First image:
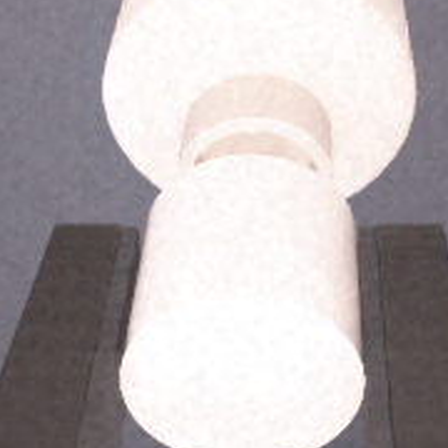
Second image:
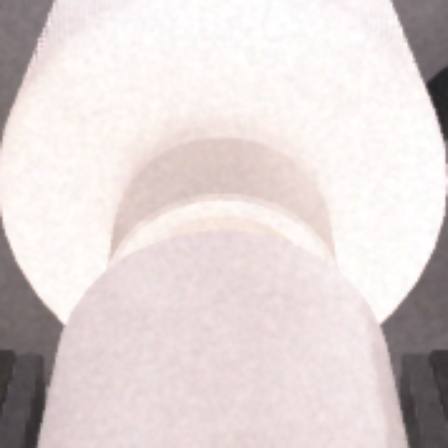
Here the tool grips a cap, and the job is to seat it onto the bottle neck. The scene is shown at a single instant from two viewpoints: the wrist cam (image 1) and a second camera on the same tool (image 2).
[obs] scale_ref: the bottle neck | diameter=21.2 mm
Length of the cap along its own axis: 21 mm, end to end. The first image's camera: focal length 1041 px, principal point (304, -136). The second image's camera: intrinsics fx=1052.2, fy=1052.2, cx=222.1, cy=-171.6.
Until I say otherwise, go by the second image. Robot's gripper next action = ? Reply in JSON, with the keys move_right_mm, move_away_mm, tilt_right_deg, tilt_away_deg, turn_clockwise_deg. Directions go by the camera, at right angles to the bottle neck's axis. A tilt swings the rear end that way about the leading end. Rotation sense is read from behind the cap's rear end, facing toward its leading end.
{"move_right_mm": 0.0, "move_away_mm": 0.4, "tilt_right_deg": 0, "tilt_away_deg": 0, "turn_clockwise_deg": 0}
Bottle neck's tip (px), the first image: (254, 182)
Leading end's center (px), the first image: (251, 234)
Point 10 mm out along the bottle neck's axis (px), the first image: (251, 238)
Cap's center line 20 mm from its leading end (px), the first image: (243, 372)
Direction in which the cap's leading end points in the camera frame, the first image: [0.00, -0.43, 0.90]
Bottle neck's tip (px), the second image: (222, 303)
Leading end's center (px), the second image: (222, 374)
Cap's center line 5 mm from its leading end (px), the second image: (222, 424)
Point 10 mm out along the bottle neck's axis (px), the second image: (222, 388)
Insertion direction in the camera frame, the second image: [0.00, -0.23, 0.97]
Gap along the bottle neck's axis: 9.0 mm
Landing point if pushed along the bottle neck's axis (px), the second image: (222, 299)
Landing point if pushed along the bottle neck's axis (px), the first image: (254, 184)
